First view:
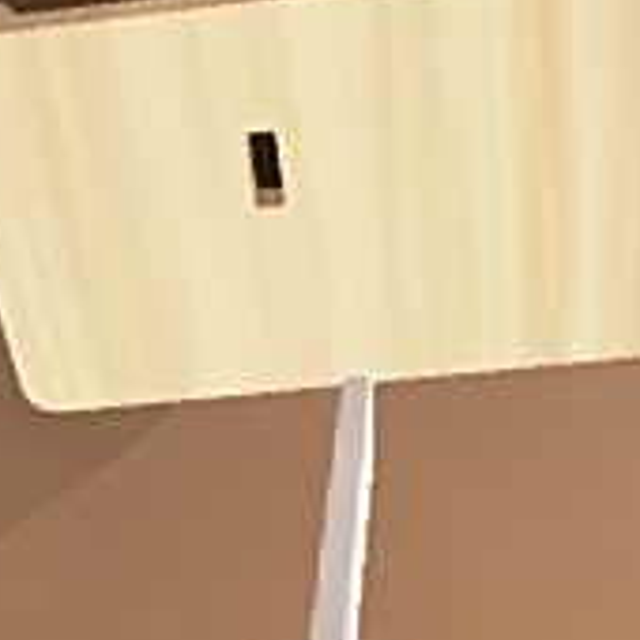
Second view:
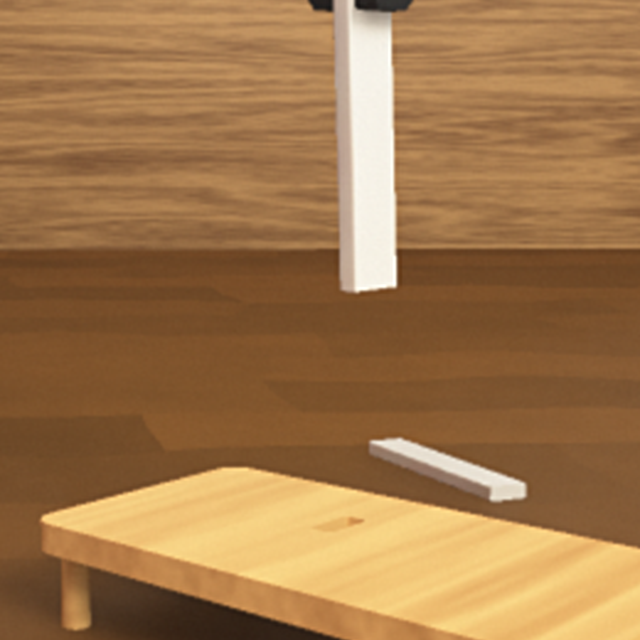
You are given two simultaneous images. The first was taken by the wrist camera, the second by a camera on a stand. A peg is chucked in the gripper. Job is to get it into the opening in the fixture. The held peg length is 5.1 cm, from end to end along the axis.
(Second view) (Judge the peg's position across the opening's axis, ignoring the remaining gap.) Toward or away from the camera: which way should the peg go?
Away from the camera

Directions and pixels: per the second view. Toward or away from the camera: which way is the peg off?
Toward the camera

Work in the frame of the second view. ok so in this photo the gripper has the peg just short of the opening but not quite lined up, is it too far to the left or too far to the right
too far to the right

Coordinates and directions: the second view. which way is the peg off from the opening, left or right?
right

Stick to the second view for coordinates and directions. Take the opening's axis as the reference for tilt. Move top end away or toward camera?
toward

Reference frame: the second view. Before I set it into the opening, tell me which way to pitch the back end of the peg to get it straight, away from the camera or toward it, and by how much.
Toward the camera by 2°

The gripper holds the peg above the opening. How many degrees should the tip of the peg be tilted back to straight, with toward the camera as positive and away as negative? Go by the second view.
-2°

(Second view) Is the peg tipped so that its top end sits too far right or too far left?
left

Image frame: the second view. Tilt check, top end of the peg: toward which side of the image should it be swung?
Right

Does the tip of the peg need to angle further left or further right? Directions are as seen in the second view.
Further left
